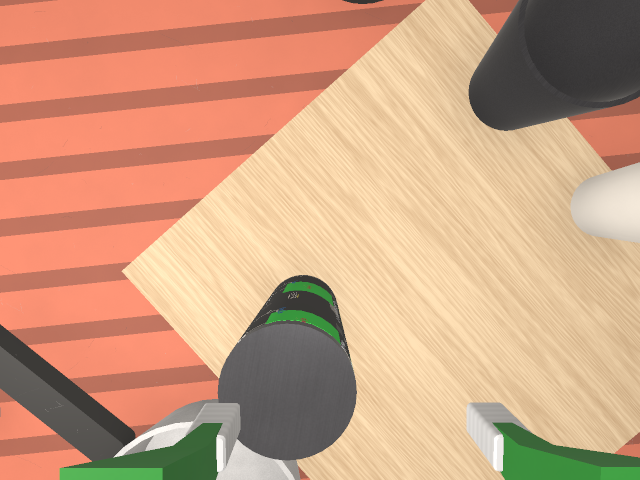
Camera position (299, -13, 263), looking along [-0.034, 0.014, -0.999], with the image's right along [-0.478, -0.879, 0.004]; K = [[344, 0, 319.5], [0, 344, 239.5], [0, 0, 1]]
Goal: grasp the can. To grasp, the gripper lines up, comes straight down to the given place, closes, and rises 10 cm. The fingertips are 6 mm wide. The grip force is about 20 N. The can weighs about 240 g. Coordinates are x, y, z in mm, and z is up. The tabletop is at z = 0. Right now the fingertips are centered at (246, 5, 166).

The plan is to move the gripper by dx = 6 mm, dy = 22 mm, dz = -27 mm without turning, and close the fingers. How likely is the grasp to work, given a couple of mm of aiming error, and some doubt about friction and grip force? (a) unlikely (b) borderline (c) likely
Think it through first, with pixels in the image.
Open fingertips: (197, 390) and (374, 389)
Their height above the table: 138 mm
Way in: clear.
Between the pads: nothing. They close 4 mm short of it.
Answer: a

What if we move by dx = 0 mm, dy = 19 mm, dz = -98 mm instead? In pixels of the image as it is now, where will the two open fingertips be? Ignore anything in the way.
(250, 338) and (363, 338)

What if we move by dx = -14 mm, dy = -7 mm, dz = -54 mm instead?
(295, 370) and (441, 370)

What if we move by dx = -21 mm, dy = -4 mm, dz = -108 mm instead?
(303, 345) and (410, 345)

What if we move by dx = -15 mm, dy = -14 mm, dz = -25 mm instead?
(310, 396) and (490, 396)

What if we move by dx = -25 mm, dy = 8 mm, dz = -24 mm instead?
(269, 452) and (449, 452)
